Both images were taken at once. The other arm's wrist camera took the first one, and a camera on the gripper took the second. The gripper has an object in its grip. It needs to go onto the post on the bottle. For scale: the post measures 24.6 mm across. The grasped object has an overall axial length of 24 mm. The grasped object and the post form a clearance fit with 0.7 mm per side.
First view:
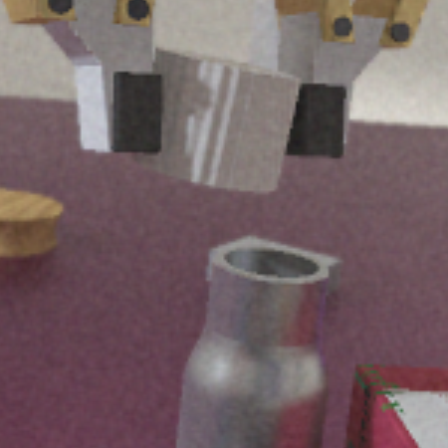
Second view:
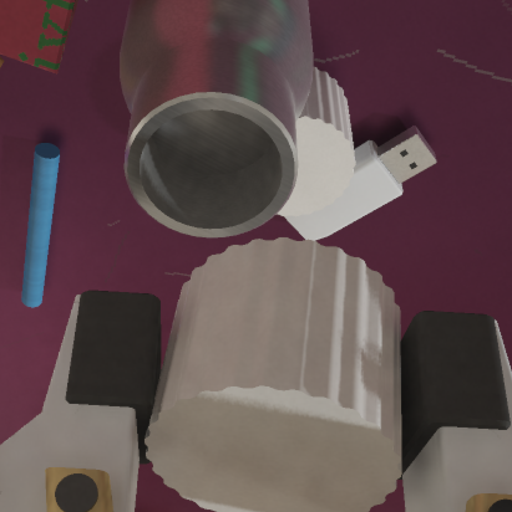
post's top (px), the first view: (271, 262)
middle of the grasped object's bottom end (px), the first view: (204, 172)
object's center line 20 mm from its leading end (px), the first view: (224, 80)
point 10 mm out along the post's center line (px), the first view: (277, 216)
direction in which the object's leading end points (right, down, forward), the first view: [-0.22, 0.97, 0.14]
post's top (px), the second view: (210, 173)
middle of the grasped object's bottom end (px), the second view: (286, 322)
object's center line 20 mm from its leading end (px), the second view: (272, 439)
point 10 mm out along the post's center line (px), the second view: (208, 220)
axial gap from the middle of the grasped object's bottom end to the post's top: 16 mm
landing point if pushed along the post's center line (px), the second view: (283, 244)
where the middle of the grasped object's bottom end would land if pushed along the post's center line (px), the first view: (196, 246)
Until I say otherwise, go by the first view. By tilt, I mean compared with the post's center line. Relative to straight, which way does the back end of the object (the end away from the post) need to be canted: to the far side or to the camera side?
Camera side
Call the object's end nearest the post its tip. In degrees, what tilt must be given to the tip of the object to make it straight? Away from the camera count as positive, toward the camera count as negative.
+3°
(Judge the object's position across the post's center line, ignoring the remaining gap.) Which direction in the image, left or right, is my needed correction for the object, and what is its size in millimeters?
Right, 16 mm
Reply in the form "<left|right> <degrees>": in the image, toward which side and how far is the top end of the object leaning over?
right 6
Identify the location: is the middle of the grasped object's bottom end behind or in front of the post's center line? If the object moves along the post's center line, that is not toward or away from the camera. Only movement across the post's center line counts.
behind
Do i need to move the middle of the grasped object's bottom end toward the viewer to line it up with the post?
yes
